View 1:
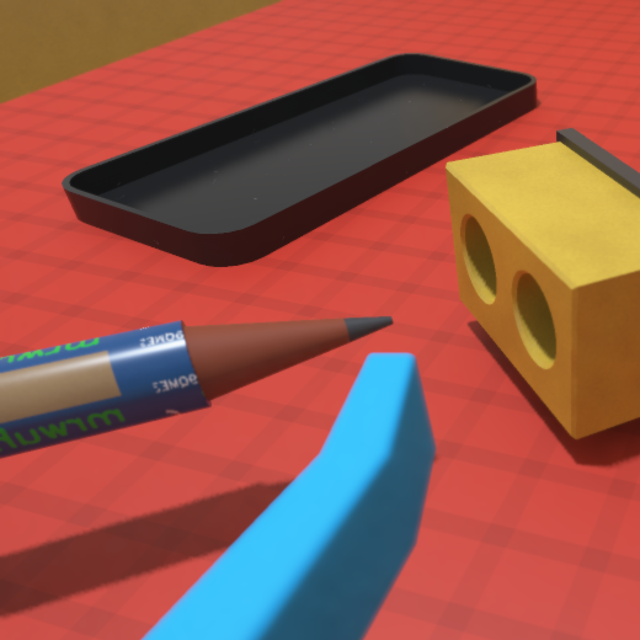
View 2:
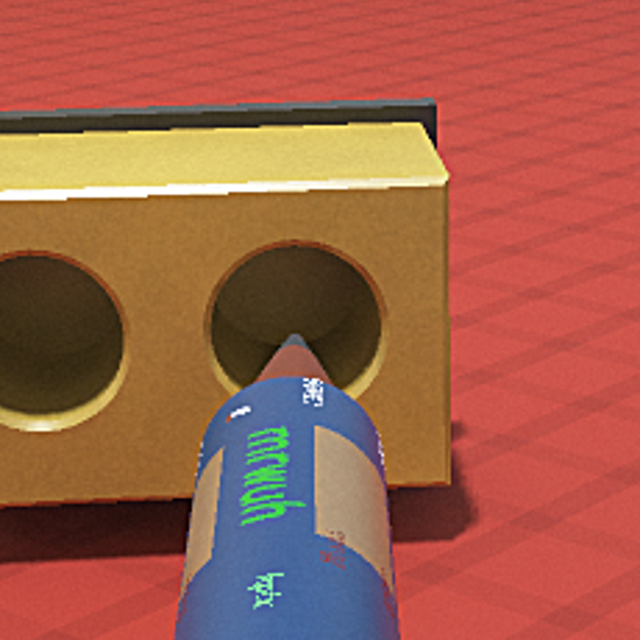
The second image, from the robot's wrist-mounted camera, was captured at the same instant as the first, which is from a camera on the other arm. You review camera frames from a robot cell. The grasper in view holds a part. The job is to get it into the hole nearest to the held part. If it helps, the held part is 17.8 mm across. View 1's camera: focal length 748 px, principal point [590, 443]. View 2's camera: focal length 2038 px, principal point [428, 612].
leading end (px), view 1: [392, 320]
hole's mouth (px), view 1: [533, 320]
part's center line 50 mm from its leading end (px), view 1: [138, 377]
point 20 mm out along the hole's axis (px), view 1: [455, 342]
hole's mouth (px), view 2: [296, 331]
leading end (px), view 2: [295, 341]
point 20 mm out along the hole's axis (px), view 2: [305, 379]
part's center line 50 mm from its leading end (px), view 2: [291, 505]
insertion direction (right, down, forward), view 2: [-0.11, -0.42, 0.90]
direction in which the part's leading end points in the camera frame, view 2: [-0.05, -0.42, 0.91]
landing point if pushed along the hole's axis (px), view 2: [281, 265]
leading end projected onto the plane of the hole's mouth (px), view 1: [528, 284]
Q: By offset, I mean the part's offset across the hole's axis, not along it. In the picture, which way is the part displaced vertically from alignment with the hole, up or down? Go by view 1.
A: Up
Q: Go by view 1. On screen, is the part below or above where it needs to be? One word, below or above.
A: above
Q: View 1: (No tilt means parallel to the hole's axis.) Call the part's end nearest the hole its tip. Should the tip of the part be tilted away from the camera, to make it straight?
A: Yes
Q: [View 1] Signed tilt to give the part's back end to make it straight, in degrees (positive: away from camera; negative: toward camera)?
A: -3°
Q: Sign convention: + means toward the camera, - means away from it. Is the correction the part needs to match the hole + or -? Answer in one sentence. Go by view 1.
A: The correction is -.
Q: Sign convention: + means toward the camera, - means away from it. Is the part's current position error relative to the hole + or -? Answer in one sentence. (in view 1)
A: The error is +.
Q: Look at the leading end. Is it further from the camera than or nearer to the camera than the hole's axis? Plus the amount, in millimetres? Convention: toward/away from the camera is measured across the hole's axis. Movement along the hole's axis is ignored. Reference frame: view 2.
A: nearer, 9.0 mm
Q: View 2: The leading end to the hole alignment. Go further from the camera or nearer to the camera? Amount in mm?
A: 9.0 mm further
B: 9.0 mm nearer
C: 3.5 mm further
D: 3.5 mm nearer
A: A
